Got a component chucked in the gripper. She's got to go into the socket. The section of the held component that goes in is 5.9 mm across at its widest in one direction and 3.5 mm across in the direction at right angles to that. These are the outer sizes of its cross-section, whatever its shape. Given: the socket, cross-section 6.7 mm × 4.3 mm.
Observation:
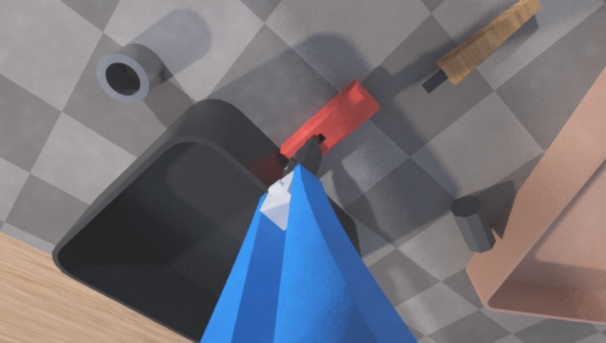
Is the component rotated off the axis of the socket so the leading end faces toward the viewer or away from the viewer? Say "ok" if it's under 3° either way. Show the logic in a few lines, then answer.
Leading end at [312, 139]
50 mm back along its center line: [286, 208]
If it were straight, that would be at [315, 213]
The difference has a component of 4.5 px toward the viewer
At about 2.37 px/mm, that's 4.5 / 2.37 = 1.9 mm
Its rear end leans asin(1.9 / 50) = 2° that way, so its leading end points away from the viewer
Answer: ok
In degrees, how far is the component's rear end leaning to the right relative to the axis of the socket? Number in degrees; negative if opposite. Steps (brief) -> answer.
Leading end at [312, 139]
50 mm back along its center line: [286, 208]
If it were straight, that would be at [315, 213]
The difference has a component of 28.8 px to the left
At about 3.09 px/mm, that's 28.8 / 3.09 = 9.3 mm
Its rear end leans asin(9.3 / 50) = 11° that way, so its leading end points to the right
Answer: -11
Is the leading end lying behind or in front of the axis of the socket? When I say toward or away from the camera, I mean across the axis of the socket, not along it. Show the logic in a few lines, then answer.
Leading end at [312, 139], socket at [318, 140]
Gap along the axis ≈ 4.4 mm
Pushed straight in, it lands at [312, 135]
Its miss has a component of 5.4 px toward the viewer
Scale that way ≈ 1.92 px/mm
Offset = 5.4 / 1.92 = 2.8 mm
Answer: in front
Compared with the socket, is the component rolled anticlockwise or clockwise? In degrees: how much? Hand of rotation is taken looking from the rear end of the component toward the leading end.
1° clockwise
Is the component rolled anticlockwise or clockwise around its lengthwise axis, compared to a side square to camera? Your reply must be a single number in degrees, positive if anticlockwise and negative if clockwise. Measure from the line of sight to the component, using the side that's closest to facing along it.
-28
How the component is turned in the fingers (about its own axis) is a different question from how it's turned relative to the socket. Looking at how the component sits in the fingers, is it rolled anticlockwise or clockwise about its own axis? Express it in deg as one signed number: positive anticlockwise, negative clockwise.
-3
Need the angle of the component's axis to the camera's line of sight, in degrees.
28
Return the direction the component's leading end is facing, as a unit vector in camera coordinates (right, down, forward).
[0.20, -0.52, 0.83]
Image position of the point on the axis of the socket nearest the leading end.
[318, 144]
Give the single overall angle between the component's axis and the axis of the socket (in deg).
11
